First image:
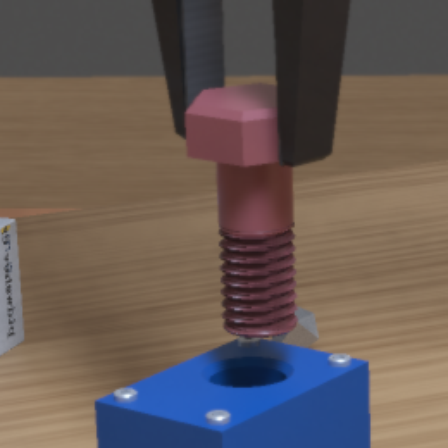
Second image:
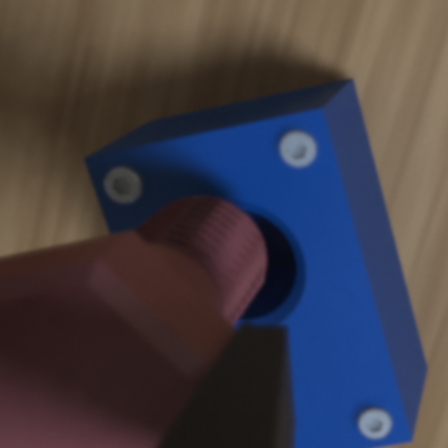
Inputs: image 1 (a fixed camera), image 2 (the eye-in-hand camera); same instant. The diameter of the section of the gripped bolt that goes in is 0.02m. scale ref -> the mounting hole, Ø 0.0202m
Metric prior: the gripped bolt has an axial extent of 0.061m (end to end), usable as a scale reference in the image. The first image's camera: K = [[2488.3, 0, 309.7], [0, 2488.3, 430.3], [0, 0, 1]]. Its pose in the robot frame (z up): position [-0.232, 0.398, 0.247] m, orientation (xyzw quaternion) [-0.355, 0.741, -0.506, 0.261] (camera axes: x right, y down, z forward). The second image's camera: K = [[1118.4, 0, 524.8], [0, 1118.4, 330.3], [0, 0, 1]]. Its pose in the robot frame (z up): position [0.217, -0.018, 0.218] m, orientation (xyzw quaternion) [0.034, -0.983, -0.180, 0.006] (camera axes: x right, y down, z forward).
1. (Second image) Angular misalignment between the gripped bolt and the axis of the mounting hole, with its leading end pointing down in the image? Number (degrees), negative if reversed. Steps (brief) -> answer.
Leading end at (207, 253)
50 mm back along its center line: (95, 374)
If it were straight, that would be at (95, 374)
The difference has a component of 0.0 px down in the image
At about 7.82 px/mm, that's 0.0 / 7.82 = 0.0 mm
Its rear end leans asin(0.0 / 50) = 0° that way
Answer: 0

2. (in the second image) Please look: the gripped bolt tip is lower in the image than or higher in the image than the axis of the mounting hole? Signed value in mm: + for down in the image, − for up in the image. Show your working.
Leading end at (207, 253), mounting hole at (235, 268)
Gap along the axis ≈ 10.5 mm
Pushed straight in, it lands at (223, 235)
Its miss has a component of 33.8 px up in the image
Scale that way ≈ 5.65 px/mm
Offset = 33.8 / 5.65 = 6.0 mm
Answer: -6.0
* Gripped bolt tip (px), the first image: (260, 326)
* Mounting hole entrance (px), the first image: (247, 371)
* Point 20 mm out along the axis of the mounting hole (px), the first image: (244, 298)
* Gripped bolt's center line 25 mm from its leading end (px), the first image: (256, 234)
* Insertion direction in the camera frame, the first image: [0.03, 0.94, 0.35]
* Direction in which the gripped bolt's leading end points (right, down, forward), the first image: [0.03, 0.94, 0.35]
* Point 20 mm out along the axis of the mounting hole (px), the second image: (204, 307)
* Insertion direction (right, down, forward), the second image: [0.00, -0.35, 0.94]
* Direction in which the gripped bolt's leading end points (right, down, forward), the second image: [0.00, -0.35, 0.94]
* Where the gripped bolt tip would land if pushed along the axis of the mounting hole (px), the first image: (261, 365)
